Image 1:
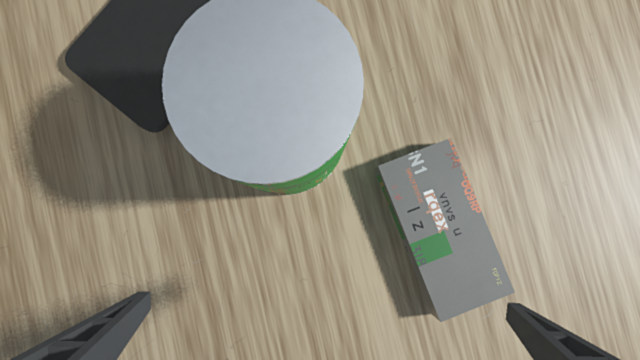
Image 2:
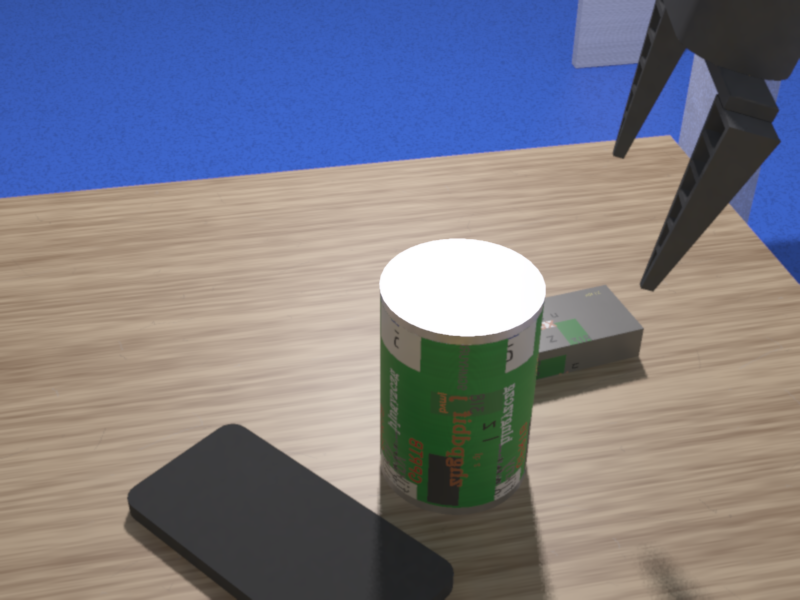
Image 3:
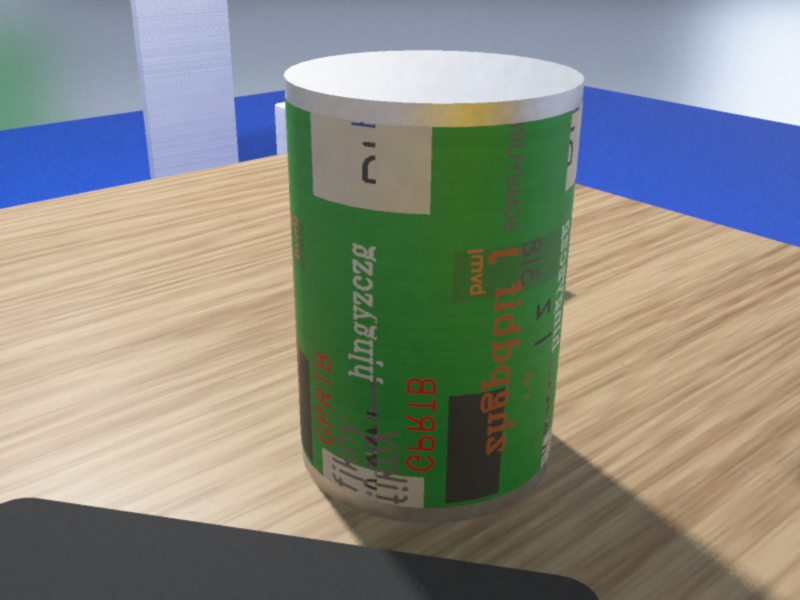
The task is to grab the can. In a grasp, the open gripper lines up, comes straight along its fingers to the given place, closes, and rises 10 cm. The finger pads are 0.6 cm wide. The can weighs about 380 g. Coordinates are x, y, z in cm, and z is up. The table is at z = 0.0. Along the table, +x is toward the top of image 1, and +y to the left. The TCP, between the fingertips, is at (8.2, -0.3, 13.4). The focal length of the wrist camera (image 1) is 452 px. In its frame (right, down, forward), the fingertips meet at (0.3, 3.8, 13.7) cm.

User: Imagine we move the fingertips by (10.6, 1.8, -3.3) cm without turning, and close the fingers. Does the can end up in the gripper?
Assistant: No

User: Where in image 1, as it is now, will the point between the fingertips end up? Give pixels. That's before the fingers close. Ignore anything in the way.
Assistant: (280, 14)

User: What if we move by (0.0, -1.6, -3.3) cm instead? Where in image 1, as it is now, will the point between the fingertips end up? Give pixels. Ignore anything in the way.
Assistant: (369, 287)

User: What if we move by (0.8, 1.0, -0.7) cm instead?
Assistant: (298, 275)

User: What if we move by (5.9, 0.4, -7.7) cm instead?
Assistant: (315, 147)

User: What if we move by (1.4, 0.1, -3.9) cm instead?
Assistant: (322, 247)

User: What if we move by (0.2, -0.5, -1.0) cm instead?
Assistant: (343, 292)

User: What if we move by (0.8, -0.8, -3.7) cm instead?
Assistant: (348, 264)

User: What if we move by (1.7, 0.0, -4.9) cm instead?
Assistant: (326, 240)
